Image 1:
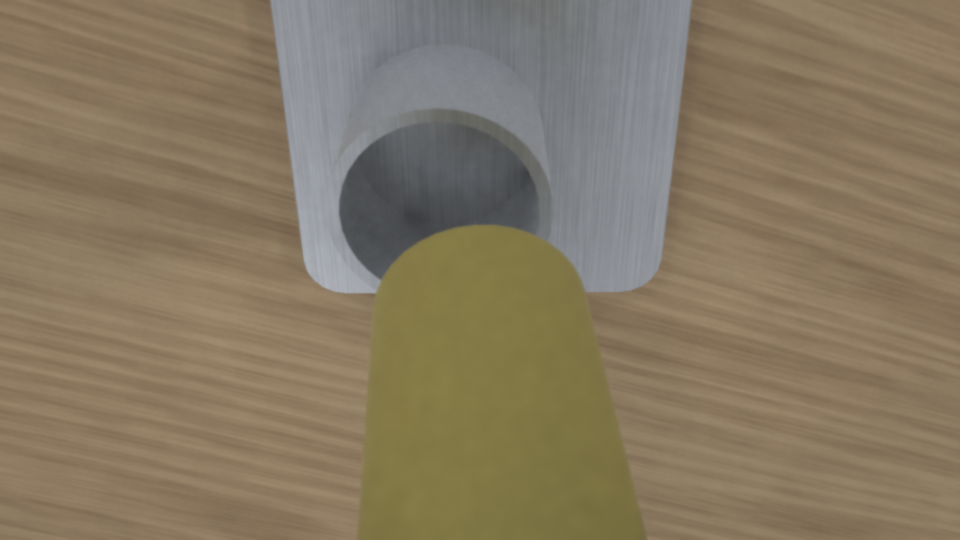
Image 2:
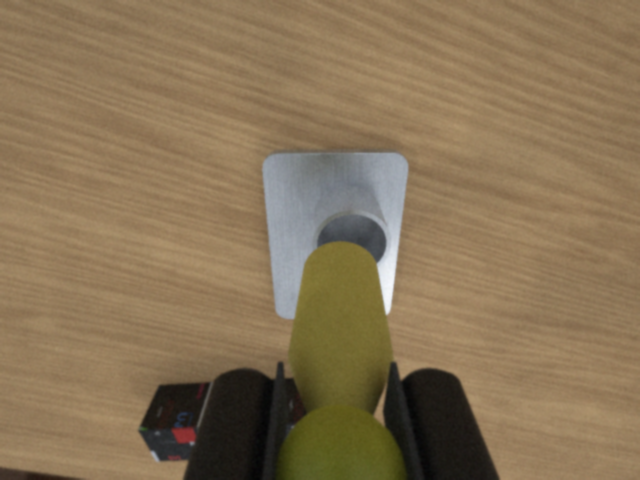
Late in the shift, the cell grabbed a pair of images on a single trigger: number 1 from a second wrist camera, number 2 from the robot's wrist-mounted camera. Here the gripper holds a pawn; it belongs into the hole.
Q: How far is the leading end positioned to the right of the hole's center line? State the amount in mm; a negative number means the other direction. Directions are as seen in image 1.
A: 5.4

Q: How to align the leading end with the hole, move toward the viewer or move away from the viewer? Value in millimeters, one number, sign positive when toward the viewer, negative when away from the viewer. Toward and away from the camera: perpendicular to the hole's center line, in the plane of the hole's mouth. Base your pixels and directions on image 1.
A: 1.3

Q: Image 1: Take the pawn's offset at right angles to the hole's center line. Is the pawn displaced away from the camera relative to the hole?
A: Yes

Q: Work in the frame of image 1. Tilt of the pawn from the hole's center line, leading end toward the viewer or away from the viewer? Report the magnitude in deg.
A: toward, 2 degrees

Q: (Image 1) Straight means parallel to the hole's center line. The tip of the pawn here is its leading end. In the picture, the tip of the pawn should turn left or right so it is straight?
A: right

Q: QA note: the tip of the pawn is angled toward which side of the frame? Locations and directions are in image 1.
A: Left
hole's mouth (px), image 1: (439, 215)
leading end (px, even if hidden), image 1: (480, 313)
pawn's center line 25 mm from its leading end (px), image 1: (494, 478)
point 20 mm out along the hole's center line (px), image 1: (432, 301)
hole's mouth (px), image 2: (351, 245)
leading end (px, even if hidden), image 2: (340, 273)
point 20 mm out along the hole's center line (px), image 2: (356, 277)
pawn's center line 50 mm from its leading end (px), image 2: (340, 418)
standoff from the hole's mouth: 20.0 mm
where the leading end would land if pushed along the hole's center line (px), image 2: (337, 242)
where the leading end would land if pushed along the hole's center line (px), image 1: (480, 225)
